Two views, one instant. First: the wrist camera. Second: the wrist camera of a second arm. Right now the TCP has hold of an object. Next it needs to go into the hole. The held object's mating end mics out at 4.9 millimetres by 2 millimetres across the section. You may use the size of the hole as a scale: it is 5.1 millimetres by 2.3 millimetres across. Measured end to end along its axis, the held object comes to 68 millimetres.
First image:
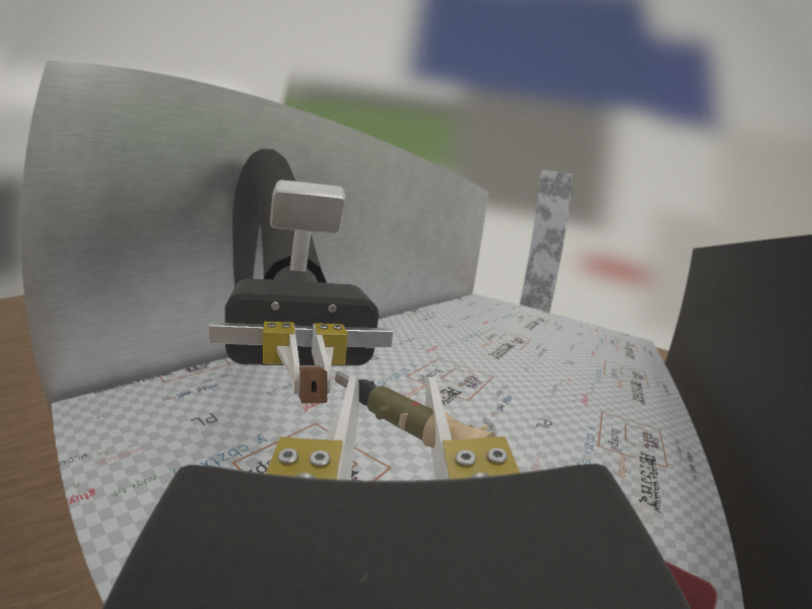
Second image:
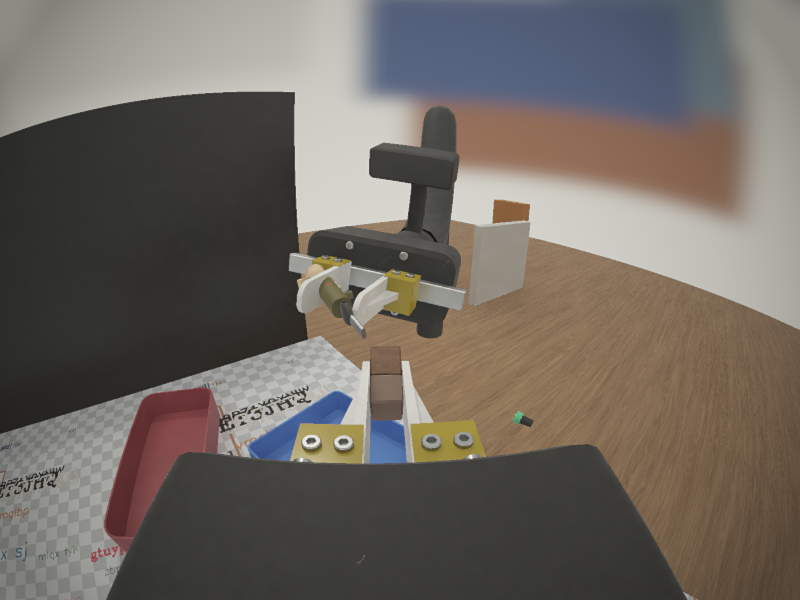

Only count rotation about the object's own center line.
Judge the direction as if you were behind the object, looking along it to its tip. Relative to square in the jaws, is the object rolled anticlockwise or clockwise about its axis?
Clockwise
